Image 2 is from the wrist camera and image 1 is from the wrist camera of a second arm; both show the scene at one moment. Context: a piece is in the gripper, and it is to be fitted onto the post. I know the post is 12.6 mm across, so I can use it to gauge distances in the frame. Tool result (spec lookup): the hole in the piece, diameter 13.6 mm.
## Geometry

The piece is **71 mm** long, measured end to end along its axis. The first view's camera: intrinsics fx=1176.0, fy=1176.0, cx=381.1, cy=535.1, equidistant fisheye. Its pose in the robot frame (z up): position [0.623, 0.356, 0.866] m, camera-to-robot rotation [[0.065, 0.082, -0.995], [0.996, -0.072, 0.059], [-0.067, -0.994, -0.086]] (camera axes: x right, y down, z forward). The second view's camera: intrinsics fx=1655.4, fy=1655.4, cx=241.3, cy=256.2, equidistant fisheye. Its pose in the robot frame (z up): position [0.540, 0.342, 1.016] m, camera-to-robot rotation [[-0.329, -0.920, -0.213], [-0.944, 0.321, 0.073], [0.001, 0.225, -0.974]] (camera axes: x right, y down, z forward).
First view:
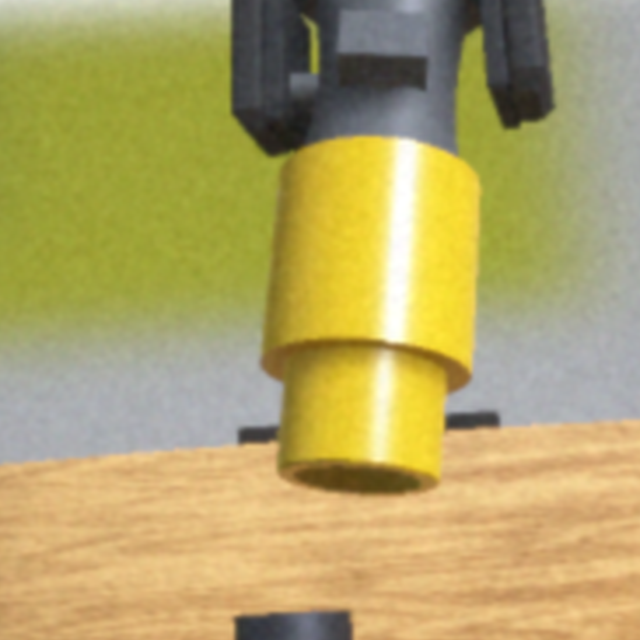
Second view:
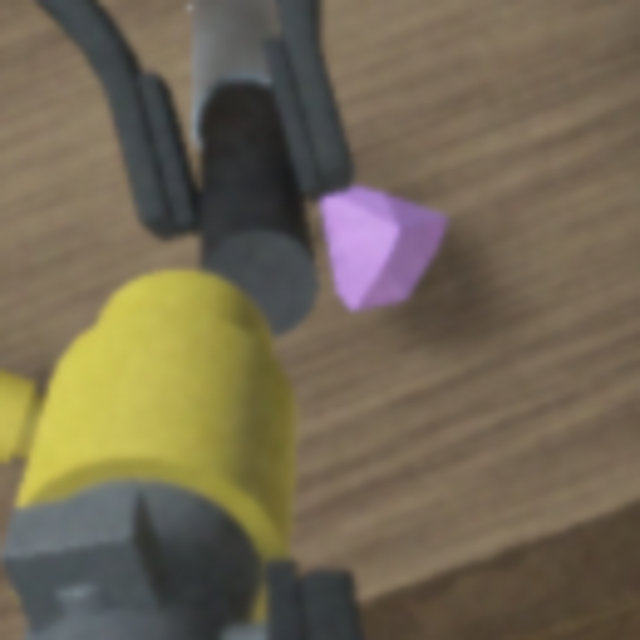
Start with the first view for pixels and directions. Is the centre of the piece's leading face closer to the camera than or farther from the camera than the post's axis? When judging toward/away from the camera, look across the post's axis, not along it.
Closer

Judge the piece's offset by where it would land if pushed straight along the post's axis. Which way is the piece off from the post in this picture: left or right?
right

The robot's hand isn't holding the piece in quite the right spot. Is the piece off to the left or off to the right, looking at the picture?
It's off to the right.

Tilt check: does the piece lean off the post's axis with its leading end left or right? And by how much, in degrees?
Left, 6°

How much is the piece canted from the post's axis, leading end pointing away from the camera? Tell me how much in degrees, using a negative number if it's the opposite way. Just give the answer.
-4

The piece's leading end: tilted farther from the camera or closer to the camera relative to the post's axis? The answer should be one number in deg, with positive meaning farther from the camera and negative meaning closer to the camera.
-4

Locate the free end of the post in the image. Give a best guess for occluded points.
(292, 613)

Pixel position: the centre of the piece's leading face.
(357, 480)

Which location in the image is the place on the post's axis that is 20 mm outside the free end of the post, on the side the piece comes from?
(285, 427)

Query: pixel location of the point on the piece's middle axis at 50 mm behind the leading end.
(388, 68)

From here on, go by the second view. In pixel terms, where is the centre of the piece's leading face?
(184, 347)

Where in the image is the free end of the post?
(259, 286)

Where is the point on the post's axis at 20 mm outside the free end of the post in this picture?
(266, 373)

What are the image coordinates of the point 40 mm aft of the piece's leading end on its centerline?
(138, 618)

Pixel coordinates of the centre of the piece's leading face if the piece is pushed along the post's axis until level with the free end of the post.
(185, 289)

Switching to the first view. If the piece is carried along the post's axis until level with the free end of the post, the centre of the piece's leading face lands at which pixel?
(363, 610)
